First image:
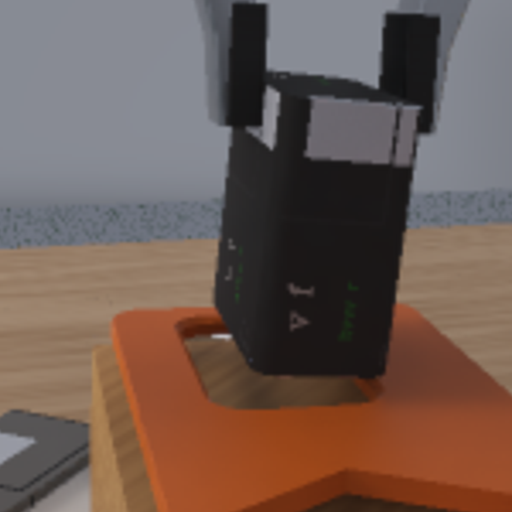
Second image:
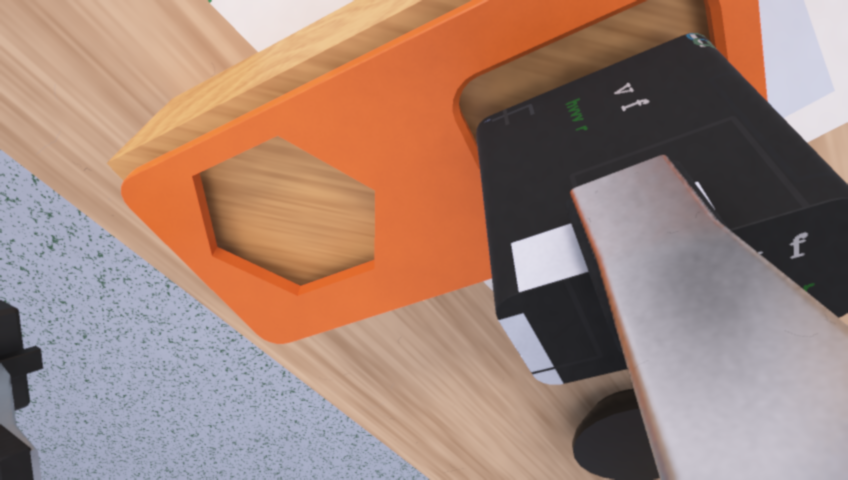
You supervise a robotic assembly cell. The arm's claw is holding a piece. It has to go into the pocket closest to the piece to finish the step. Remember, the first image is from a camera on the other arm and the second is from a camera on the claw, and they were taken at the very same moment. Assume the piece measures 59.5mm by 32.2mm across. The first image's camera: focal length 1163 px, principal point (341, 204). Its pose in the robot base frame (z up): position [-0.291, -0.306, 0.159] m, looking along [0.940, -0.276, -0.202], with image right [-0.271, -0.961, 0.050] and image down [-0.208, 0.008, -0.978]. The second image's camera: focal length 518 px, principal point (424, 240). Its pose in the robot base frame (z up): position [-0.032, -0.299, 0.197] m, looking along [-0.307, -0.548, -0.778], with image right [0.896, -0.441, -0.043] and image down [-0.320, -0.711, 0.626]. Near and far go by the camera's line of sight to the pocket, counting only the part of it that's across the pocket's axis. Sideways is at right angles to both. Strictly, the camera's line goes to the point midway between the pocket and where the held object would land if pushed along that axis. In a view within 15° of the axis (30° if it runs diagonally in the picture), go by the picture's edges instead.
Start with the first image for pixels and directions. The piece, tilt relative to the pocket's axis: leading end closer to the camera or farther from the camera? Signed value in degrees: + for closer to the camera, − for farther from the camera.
1
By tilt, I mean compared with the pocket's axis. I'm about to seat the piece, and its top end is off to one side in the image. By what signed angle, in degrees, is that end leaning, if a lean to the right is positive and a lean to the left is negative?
4°
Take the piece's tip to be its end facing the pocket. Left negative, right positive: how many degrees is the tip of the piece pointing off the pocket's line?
-4°
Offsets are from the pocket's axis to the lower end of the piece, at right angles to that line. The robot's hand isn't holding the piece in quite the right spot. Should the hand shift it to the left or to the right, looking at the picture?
It should shift it to the left.
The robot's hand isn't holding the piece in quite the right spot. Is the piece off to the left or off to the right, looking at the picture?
It's off to the right.
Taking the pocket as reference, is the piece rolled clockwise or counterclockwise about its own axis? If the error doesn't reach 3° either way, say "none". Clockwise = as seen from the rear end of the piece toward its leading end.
none
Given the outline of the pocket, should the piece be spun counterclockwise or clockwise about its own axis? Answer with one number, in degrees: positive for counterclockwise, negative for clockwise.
0
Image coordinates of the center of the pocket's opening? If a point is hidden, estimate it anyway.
(272, 355)
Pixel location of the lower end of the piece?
(293, 335)
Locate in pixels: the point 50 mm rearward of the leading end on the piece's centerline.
(317, 136)
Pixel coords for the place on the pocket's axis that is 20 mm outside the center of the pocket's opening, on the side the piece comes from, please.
(276, 277)
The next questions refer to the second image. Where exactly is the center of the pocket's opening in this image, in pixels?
(588, 104)
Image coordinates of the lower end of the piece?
(595, 128)
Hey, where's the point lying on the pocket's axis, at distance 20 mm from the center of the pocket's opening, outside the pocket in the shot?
(606, 139)
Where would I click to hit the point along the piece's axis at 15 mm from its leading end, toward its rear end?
(609, 160)
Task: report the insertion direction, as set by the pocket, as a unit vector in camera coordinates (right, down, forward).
[0.04, -0.63, 0.78]
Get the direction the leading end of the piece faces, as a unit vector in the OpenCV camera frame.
[0.02, -0.68, 0.73]
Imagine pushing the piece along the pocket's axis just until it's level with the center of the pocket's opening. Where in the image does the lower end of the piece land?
(591, 120)
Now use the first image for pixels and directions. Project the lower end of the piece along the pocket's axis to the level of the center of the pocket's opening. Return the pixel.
(292, 355)
